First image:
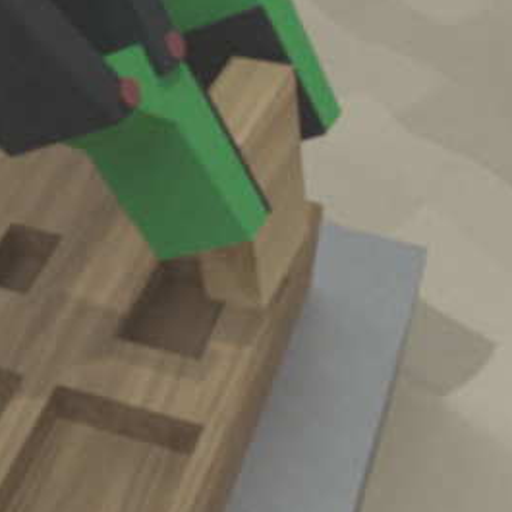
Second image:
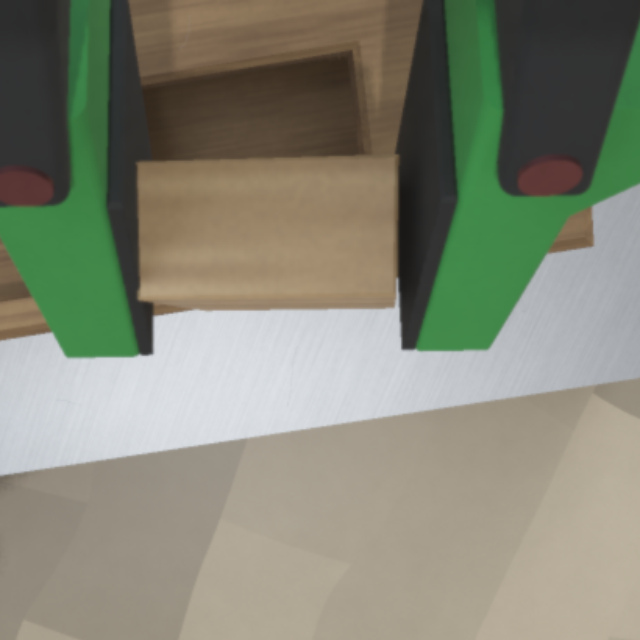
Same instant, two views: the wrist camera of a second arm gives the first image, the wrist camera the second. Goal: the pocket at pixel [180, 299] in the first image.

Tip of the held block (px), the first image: (258, 265)
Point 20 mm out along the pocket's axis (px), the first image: (185, 223)
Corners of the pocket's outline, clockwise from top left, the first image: (163, 246), (241, 266), (200, 357), (116, 335)
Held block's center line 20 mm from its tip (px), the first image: (248, 188)
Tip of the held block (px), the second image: (299, 259)
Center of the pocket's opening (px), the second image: (249, 141)
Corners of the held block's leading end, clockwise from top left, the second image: (204, 211), (396, 206), (394, 308), (205, 311)
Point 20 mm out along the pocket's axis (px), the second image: (250, 140)
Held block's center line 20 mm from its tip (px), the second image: (285, 247)
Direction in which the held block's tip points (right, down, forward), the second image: [0.12, -0.19, 0.97]
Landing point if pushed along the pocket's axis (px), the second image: (295, 252)
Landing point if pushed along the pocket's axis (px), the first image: (254, 305)

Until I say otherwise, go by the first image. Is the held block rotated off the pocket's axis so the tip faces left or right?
Right

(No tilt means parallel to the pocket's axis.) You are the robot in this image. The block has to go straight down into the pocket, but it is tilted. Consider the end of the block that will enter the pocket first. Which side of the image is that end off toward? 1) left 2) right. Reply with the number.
2

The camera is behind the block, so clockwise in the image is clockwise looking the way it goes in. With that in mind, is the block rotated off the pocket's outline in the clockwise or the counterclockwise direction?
It's rotated off in the clockwise direction.

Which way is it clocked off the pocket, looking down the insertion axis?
Clockwise

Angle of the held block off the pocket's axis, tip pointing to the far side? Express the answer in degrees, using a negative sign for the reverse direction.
+3
